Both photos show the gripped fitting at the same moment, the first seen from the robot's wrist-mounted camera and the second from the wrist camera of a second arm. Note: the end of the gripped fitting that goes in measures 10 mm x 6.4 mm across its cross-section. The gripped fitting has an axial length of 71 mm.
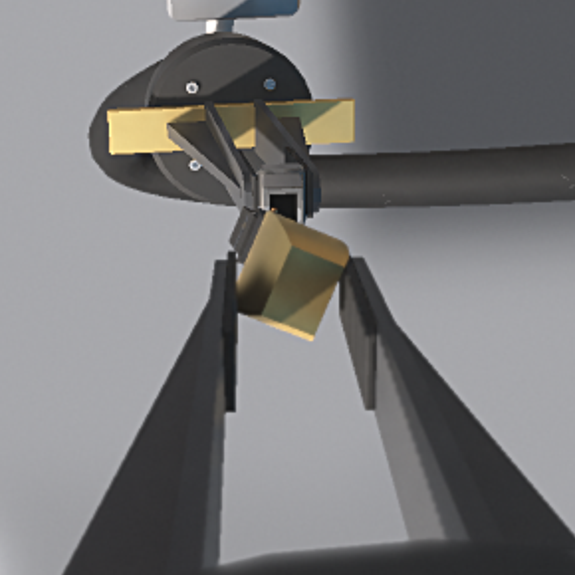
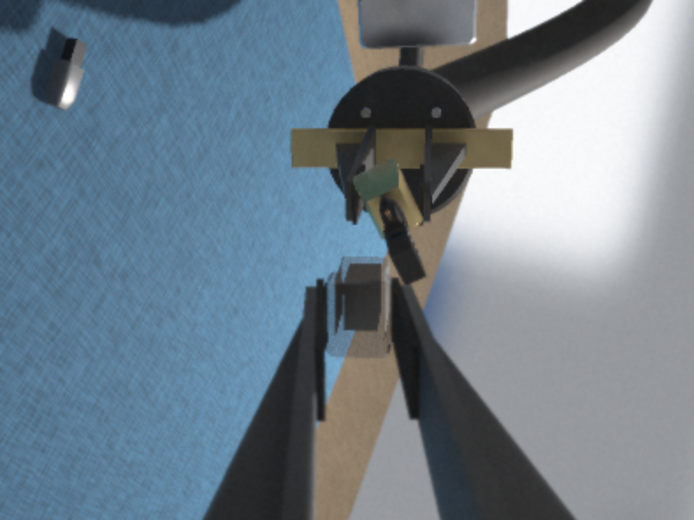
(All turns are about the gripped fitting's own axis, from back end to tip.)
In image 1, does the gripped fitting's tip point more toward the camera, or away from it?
Away
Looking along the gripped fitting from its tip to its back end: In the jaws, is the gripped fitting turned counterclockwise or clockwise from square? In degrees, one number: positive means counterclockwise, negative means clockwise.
25
